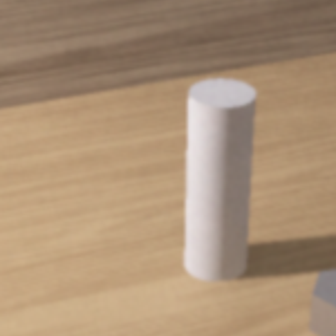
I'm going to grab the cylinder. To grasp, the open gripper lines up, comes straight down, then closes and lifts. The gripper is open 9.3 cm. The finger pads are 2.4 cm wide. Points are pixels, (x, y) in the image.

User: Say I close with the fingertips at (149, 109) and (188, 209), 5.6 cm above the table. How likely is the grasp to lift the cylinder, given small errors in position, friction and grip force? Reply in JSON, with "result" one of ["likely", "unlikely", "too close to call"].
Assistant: {"result": "unlikely"}
